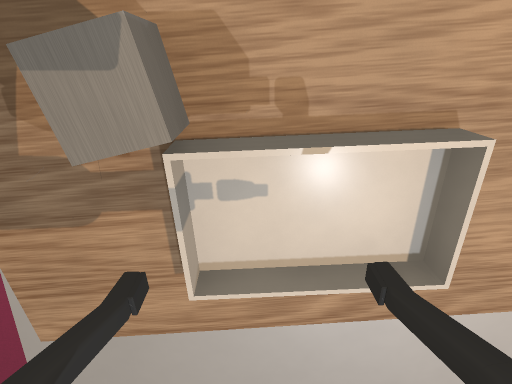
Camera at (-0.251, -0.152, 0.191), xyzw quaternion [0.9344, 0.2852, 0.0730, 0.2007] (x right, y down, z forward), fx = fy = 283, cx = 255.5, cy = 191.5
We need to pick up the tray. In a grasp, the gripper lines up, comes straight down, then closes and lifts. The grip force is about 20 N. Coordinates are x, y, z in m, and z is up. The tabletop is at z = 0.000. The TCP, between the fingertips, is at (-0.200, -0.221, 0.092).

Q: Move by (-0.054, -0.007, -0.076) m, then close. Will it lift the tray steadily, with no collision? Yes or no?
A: Yes
